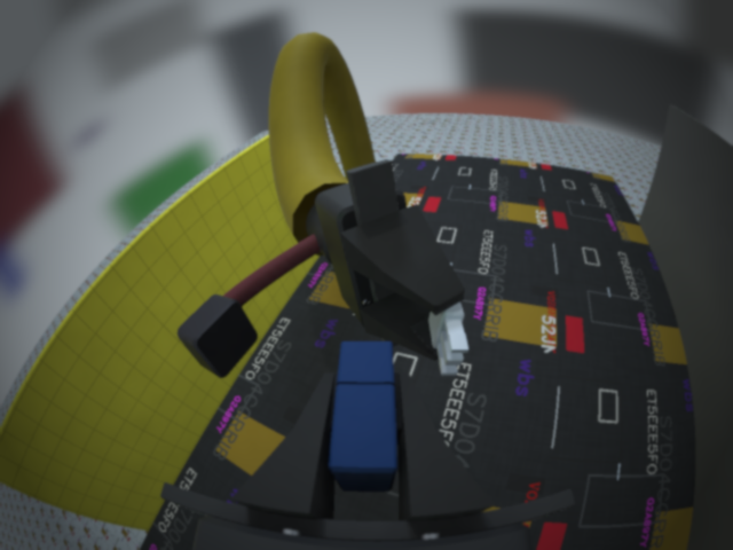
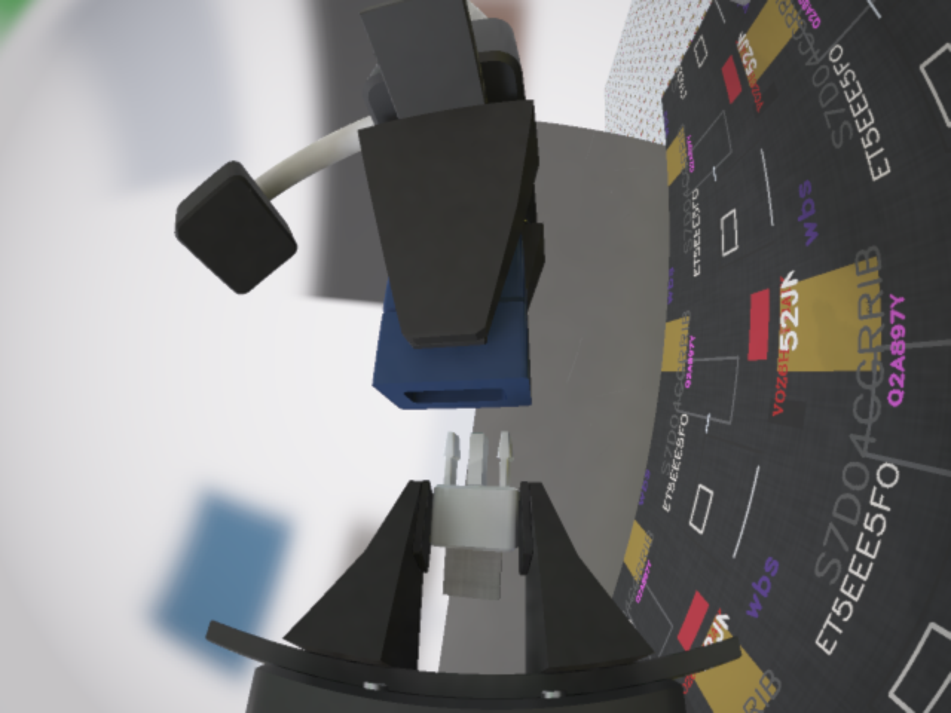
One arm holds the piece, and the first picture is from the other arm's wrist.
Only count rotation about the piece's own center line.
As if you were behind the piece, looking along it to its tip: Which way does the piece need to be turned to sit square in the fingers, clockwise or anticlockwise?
clockwise
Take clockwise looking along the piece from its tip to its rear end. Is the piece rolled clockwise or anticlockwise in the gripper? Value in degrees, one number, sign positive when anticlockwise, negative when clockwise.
-11.6
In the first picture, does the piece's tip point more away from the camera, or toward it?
toward
